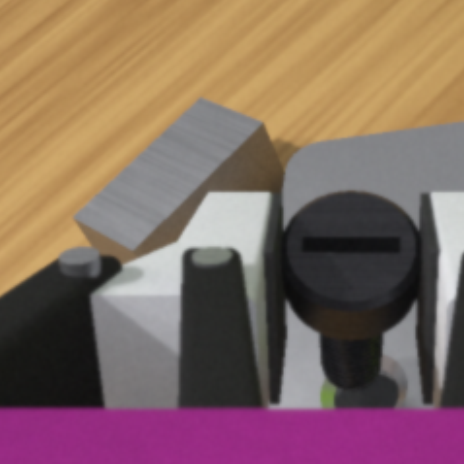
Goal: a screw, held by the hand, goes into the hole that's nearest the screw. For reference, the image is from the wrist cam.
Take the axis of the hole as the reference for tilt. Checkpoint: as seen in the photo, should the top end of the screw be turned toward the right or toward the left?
left
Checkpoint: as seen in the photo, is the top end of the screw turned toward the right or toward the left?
right
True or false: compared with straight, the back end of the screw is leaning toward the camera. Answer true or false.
true
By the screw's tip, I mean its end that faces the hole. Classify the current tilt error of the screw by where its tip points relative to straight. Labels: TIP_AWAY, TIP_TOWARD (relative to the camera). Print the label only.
TIP_AWAY
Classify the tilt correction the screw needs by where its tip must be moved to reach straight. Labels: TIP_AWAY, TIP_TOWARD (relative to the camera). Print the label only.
TIP_TOWARD
